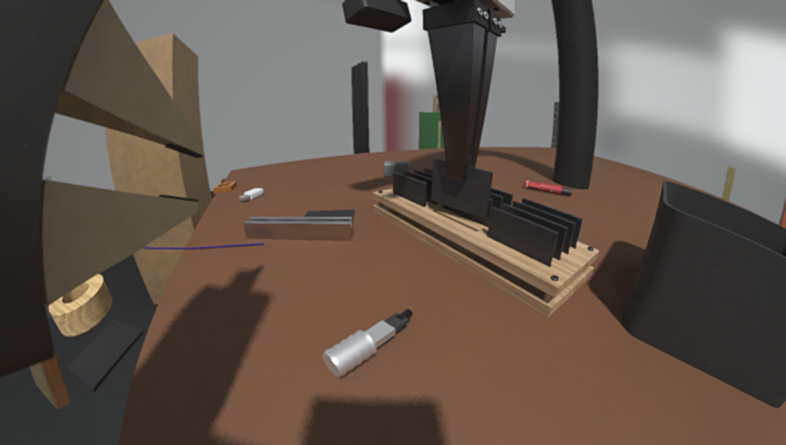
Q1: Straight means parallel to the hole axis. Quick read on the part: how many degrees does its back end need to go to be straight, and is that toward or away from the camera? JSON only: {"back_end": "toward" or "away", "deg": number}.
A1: {"back_end": "away", "deg": 2}

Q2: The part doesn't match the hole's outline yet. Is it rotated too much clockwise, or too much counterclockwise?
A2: It's rotated too much counterclockwise.

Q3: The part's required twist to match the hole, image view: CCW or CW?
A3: CW

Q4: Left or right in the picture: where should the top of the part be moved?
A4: Left

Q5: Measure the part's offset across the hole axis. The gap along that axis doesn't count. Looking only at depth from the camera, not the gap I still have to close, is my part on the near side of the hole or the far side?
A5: It's on the far side.

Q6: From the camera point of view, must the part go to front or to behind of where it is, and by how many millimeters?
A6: To front, 3.5 mm

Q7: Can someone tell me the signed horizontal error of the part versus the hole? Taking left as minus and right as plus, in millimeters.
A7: +2.8 mm

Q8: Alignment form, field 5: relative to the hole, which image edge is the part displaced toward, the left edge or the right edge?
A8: Right edge
